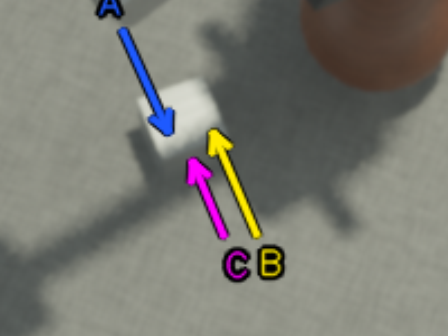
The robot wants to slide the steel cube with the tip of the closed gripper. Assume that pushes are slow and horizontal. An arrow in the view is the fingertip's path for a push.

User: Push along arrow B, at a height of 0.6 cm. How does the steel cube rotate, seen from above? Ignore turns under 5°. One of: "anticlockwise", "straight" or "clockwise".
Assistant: anticlockwise
